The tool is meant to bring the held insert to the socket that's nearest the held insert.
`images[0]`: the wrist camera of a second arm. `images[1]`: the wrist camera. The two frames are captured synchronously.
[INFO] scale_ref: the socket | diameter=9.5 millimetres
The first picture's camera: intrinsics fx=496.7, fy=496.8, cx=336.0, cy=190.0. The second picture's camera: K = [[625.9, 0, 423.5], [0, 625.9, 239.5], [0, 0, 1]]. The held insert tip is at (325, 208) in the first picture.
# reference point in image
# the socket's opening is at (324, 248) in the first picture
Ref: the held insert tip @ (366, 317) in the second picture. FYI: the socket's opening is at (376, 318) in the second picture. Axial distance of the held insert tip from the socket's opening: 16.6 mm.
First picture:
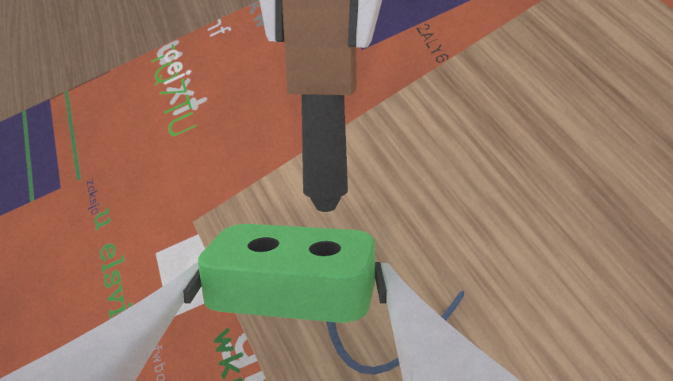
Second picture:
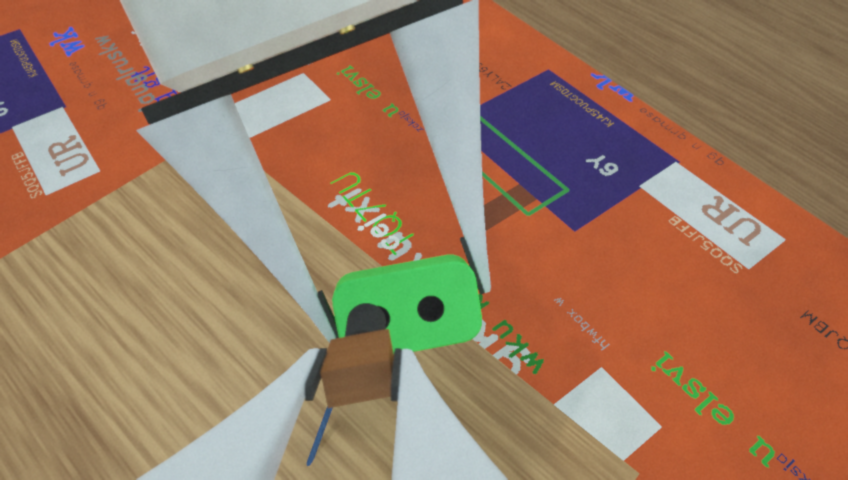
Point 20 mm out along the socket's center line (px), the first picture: (322, 190)
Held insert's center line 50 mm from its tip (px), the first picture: (321, 31)
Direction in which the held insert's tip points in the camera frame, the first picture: [0.02, 0.93, 0.36]
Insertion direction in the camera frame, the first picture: [0.03, 0.93, 0.36]
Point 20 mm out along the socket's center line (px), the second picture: (375, 334)
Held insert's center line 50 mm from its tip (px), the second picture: (360, 368)
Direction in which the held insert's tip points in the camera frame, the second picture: [-0.05, -0.15, 0.99]
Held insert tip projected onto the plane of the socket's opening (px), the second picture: (368, 305)
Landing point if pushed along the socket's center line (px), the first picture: (327, 257)

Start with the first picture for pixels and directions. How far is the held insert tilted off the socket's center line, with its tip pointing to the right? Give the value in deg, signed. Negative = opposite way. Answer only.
-1

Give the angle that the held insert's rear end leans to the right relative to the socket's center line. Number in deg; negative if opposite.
1

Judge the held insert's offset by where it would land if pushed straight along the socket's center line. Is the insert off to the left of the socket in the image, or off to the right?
It's off to the right.

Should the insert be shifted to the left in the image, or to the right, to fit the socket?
It should be shifted to the left.

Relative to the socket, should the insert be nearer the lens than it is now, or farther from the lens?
Farther

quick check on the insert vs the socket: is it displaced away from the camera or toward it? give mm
toward the camera, 6.0 mm
